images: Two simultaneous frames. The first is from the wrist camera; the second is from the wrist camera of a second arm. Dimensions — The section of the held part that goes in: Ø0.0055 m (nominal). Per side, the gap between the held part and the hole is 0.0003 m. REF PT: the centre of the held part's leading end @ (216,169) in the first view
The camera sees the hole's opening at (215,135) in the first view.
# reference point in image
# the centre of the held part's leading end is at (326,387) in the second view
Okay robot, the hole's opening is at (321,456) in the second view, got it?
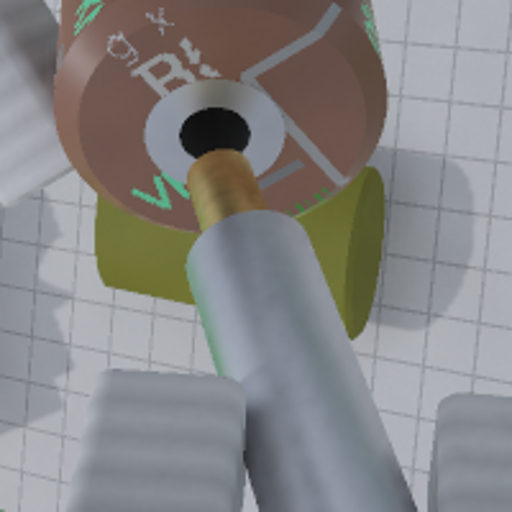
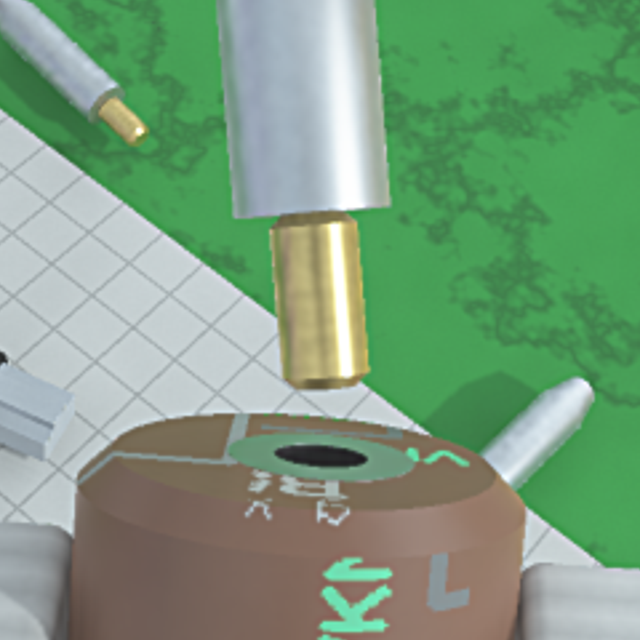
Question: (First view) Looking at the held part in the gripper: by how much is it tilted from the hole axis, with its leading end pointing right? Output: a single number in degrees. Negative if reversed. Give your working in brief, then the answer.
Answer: Leading end at (216,169)
30 mm back along its center line: (314,445)
If it were straight, that would be at (231,455)
The difference has a component of 83.4 px right
At about 14.75 px/mm, that's 83.4 / 14.75 = 5.7 mm
Its rear end leans asin(5.7 / 30) = 11° that way, so its leading end points left
Answer: -11
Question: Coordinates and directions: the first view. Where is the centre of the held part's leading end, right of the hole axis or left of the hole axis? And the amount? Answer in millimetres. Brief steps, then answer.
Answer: Leading end at (216,169), hole at (215,135)
Gap along the axis ≈ 4.5 mm
Pushed straight in, it lands at (215,135)
Its miss has a component of 0.2 px right
Scale that way ≈ 11.86 px/mm
Offset = 0.2 / 11.86 = 0.0 mm
Answer: 0.0 mm
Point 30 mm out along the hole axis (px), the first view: (228,405)
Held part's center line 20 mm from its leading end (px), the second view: (300,67)
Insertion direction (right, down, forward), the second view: [-0.07, 0.98, 0.17]
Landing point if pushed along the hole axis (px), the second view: (320,456)
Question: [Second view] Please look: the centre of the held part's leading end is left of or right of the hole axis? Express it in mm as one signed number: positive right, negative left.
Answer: 0.0
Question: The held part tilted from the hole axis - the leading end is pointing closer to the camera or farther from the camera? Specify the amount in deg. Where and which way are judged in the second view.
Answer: Closer, 6°
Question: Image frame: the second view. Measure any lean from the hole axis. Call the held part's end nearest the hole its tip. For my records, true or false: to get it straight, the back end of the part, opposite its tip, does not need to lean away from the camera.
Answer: True
